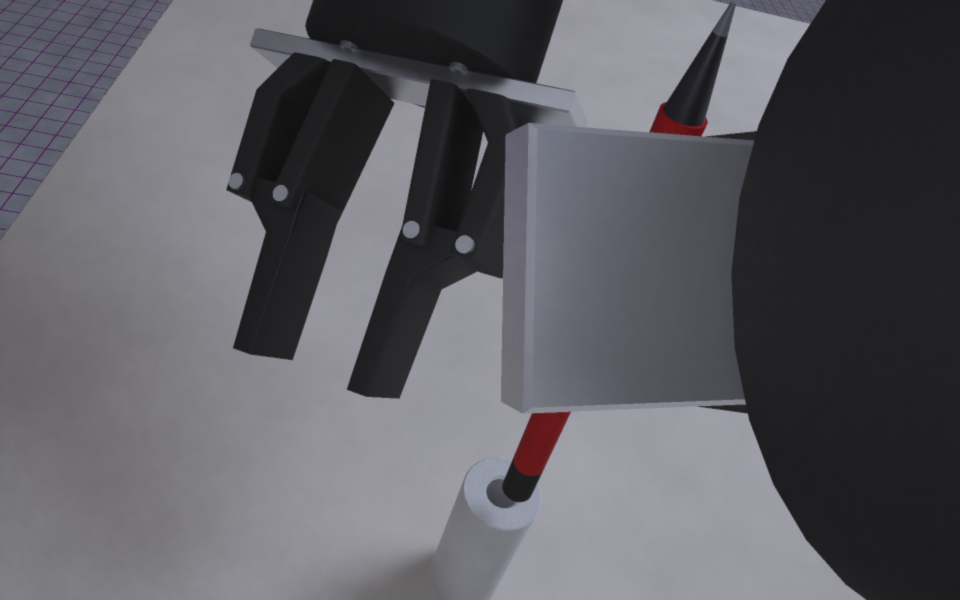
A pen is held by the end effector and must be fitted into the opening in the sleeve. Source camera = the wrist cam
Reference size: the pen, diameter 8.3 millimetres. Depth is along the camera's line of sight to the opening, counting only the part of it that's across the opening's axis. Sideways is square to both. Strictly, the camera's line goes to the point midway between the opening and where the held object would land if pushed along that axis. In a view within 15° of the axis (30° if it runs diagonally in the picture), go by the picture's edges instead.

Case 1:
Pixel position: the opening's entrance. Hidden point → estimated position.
[502, 492]
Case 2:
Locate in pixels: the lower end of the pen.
[516, 490]
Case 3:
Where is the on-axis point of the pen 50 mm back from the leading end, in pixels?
[571, 367]
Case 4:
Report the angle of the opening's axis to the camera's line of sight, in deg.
33 degrees
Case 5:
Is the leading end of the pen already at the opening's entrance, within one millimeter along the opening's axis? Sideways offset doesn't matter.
no
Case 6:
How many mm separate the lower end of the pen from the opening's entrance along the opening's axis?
10.6 mm
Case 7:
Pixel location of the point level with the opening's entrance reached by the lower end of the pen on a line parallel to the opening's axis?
[506, 510]
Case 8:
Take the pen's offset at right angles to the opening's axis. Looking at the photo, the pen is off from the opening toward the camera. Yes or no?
Yes
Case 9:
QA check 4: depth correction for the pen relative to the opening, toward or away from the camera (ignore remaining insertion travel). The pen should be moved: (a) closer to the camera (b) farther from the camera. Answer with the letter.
b
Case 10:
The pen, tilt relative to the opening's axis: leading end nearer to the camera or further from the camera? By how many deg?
nearer, 2 degrees
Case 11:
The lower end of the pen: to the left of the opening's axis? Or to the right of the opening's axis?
right
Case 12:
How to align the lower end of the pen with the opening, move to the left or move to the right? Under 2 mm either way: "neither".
left
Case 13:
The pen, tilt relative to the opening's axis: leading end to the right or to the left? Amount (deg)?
right, 1 degree
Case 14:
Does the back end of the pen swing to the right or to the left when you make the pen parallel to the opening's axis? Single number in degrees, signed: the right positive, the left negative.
1
